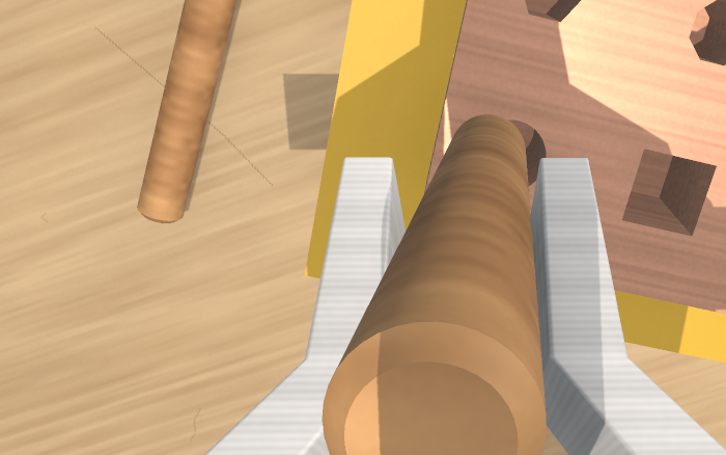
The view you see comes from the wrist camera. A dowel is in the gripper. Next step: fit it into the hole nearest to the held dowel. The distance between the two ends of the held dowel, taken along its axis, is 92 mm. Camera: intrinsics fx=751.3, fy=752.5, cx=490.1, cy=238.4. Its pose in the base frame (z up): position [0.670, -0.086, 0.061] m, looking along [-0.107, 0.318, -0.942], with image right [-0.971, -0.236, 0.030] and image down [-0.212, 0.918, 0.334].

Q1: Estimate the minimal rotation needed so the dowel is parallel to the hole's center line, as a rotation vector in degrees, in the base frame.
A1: [-2, -4, 0]

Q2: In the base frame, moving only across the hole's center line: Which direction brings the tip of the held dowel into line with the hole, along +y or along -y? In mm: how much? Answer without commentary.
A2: +y, 0.9 mm

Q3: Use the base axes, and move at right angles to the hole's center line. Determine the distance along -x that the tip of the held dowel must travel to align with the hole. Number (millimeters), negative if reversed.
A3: 4.2

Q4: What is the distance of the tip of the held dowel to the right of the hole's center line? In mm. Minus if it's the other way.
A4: -3.9

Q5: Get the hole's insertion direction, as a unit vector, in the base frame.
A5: [0.00, 0.00, -1.00]

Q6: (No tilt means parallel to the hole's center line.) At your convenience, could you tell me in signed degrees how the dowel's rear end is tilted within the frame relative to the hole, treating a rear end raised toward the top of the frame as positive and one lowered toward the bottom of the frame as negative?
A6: +3°

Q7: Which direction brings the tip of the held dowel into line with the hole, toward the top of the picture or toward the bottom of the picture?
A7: Down

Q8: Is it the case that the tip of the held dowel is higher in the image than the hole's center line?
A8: Yes

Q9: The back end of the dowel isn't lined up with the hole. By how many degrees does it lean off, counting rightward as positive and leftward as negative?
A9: -4°

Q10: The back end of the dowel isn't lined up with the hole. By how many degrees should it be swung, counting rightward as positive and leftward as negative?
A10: +4°
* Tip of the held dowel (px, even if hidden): [488, 150]
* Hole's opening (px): [509, 156]
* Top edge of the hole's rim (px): [509, 119]
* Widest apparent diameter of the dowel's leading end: 56 px
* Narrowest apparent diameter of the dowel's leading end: 55 px
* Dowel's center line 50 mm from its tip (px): [472, 230]
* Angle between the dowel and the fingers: 49°
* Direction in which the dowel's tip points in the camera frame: [0.03, -0.29, 0.96]
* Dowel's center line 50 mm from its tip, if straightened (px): [500, 252]
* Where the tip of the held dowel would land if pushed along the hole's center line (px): [487, 146]
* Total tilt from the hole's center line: 5°
